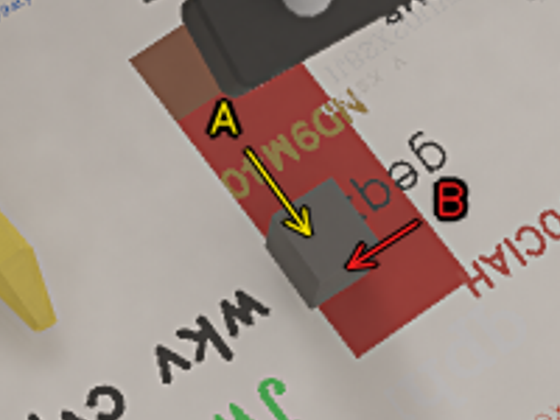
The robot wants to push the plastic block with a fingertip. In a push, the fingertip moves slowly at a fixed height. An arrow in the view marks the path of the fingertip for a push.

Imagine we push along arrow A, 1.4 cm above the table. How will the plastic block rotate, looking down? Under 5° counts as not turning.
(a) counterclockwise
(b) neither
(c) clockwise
b
